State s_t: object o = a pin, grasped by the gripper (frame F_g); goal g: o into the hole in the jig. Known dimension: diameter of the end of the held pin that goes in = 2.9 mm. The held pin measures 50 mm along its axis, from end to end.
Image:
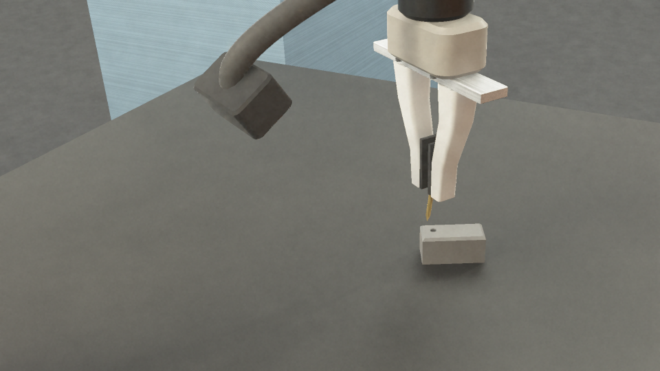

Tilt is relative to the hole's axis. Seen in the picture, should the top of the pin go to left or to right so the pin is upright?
left
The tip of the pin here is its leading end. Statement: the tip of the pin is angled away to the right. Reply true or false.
false
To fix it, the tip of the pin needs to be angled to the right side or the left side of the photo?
It needs to be angled to the right side.
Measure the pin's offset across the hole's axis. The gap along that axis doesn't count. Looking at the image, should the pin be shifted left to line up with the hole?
No
